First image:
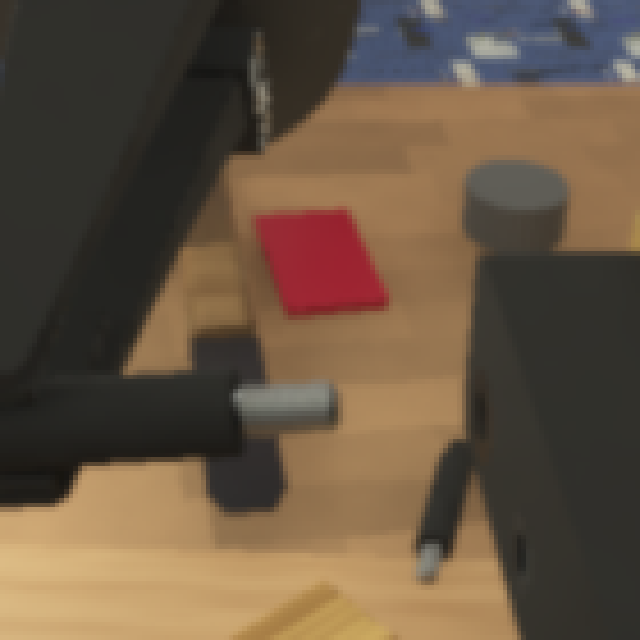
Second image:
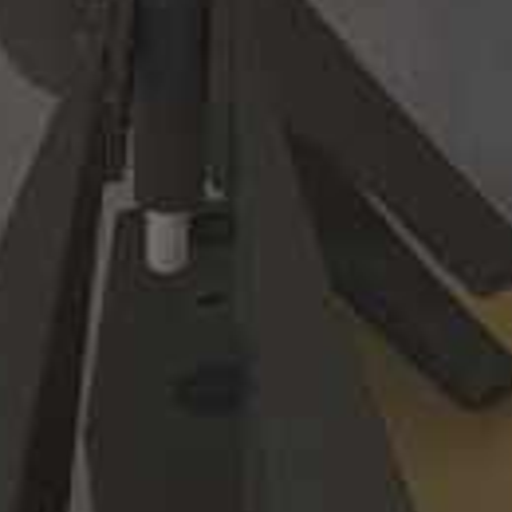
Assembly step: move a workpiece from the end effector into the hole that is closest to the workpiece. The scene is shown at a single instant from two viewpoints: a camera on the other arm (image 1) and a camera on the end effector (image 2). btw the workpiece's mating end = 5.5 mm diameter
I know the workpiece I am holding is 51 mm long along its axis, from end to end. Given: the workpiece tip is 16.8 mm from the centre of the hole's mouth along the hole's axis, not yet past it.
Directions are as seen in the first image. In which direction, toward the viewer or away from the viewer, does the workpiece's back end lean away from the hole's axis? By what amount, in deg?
10.5 degrees away
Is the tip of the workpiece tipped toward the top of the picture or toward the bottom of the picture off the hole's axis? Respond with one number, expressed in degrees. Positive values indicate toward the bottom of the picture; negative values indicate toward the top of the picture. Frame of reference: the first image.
-1.1
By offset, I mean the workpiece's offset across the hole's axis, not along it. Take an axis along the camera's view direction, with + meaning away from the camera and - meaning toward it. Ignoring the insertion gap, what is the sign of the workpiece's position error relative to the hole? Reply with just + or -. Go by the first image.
-
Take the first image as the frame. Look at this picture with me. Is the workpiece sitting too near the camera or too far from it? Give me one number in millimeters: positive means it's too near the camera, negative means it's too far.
+5.0 mm
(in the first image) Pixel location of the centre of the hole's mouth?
(482, 417)
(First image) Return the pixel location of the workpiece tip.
(338, 406)
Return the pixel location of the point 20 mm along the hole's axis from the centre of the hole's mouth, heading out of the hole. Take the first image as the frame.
(307, 424)
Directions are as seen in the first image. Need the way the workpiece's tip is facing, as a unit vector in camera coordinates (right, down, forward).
[1.00, -0.06, 0.05]
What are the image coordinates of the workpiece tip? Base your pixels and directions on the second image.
(167, 264)
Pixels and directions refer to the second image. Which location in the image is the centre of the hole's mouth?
(213, 389)
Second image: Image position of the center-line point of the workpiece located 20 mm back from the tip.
(170, 133)
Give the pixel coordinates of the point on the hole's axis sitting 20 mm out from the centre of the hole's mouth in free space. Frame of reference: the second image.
(198, 249)
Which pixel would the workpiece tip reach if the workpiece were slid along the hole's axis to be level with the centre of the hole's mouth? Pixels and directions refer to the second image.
(180, 380)
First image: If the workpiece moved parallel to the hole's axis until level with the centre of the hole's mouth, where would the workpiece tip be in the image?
(489, 400)
